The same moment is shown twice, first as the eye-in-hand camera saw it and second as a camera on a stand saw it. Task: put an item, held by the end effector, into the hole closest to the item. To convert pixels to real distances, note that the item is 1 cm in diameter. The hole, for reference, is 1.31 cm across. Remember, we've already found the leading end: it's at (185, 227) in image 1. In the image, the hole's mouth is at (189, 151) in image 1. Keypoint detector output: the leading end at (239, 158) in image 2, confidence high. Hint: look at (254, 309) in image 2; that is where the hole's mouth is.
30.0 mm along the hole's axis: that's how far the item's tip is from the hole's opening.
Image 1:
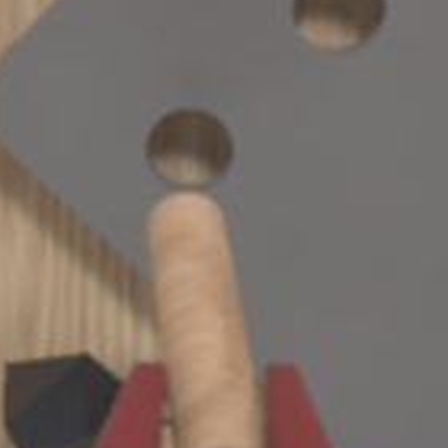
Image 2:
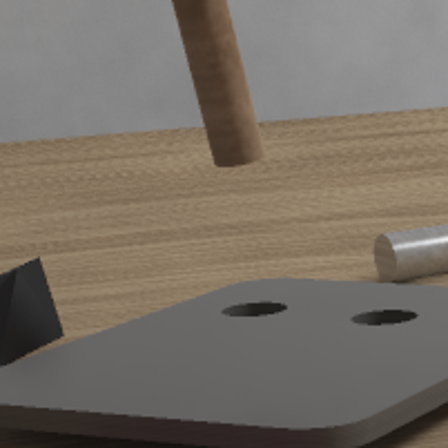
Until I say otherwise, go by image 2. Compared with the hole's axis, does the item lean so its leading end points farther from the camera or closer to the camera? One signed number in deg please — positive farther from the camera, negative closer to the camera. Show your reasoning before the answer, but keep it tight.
If it were straight, the item would be seen about 82° from end-on
It's seen about 74° from end-on
Its rear end leans 82 - 74 = 8° closer to the camera, so its leading end points farther from the camera
Answer: +8
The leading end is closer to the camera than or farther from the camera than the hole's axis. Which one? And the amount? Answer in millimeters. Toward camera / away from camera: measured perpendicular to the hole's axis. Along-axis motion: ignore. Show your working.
Image 2: leading end at (239, 158), hole at (254, 309)
Image 1: leading end at (185, 227), hole at (189, 151)
Let g be the gap along the axis, d the offset away from image 2's camera, and s the offset to the right in image 2
s ≈ 0.1 mm
In image 2 it looks 29.3 mm out along the axis: 0.98 g + 0.2 d = 29.3
In image 1 it looks 0.2 mm across the axis (right is positive): -0.99 d + 0.12 s = 0.2
Solving: g = 29.9 mm, d = -0.2 mm
Answer: 0.2 mm closer
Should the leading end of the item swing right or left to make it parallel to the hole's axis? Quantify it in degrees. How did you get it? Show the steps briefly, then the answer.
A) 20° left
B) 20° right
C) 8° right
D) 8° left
Leading end at (239, 158)
20 mm back along its center line: (214, 58)
If it were straight, that would be at (229, 53)
The difference has a component of 15.3 px left
At about 5.34 px/mm, that's 15.3 / 5.34 = 2.9 mm
Its rear end leans asin(2.9 / 20) = 8° that way, so its leading end points right
Answer: D
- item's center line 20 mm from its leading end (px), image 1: (199, 315)
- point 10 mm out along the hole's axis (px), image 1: (187, 174)
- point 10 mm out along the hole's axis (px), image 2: (249, 259)
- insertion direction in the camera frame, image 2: [0.03, 0.95, 0.32]
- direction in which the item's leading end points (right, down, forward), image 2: [0.15, 0.87, 0.46]
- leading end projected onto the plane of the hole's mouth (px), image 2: (255, 309)
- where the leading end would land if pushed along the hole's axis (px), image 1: (190, 150)
